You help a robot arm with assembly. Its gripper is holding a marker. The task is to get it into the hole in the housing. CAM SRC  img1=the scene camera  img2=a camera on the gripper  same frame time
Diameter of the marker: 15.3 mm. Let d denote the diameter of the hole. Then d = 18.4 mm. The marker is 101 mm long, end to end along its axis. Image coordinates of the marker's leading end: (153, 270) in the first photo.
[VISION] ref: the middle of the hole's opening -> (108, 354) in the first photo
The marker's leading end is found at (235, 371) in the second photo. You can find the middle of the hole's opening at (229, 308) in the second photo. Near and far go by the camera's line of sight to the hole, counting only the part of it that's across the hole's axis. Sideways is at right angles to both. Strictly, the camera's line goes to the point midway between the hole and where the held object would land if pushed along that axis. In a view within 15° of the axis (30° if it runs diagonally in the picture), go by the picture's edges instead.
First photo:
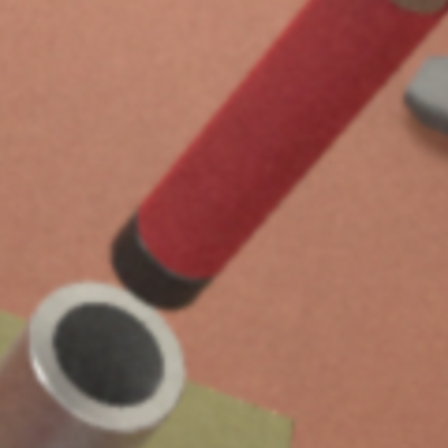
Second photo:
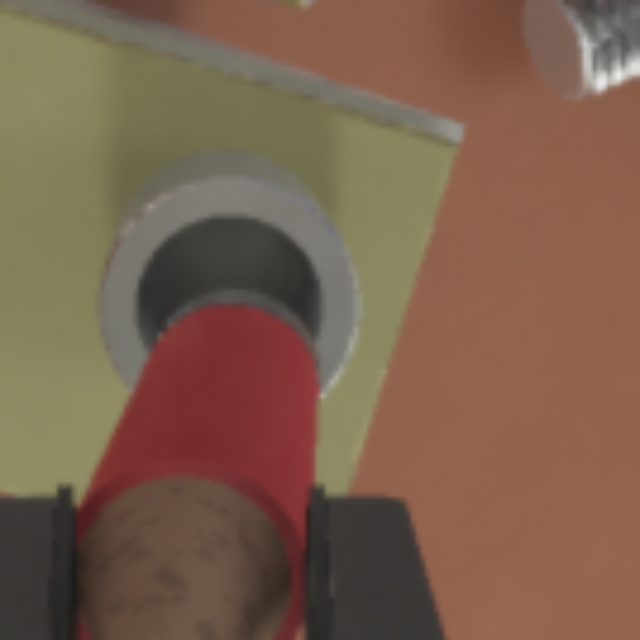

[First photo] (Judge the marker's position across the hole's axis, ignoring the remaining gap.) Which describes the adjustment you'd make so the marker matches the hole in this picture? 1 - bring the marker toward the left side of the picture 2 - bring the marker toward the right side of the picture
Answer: 2
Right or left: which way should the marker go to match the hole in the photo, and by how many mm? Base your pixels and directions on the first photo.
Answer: Right, 2.4 mm
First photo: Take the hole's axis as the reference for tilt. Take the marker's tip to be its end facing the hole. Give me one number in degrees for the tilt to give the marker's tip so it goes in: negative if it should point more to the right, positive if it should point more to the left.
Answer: -2°
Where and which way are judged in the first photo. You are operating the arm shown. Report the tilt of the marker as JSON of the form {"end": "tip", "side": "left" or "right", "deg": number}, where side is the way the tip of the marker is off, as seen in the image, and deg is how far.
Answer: {"end": "tip", "side": "left", "deg": 2}
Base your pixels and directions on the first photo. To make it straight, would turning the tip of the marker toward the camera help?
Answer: No
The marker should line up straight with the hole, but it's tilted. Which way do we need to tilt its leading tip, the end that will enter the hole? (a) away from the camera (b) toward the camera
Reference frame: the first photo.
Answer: a
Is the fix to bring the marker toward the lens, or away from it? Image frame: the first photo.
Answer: Toward the lens, 2.5 mm.
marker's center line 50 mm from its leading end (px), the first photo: (318, 75)
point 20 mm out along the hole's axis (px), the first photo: (161, 285)
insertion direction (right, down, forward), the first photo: [-0.36, 0.59, 0.72]
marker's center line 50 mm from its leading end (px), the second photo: (204, 494)
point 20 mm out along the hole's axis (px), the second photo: (232, 336)
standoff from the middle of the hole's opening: 18.6 mm
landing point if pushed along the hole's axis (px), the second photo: (232, 342)
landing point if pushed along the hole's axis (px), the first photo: (104, 334)
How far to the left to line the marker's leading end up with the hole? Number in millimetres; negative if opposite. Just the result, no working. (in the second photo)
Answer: +0.3
